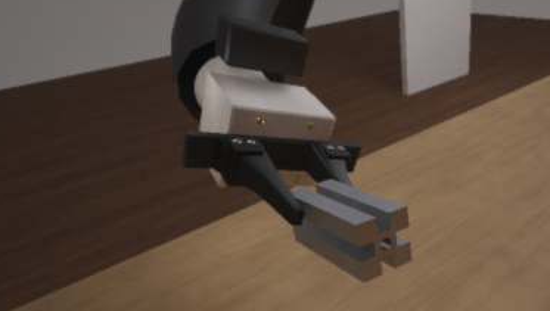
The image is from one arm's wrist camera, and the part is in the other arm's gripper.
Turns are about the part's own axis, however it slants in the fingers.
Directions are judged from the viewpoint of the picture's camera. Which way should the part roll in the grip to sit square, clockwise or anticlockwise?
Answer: Clockwise

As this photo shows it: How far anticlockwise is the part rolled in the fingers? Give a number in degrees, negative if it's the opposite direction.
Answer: 16

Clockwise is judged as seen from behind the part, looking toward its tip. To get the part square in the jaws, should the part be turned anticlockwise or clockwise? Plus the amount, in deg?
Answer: 16° anticlockwise

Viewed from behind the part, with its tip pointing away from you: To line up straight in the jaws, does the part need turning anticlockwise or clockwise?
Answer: Anticlockwise

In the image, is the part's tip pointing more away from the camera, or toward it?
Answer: Toward
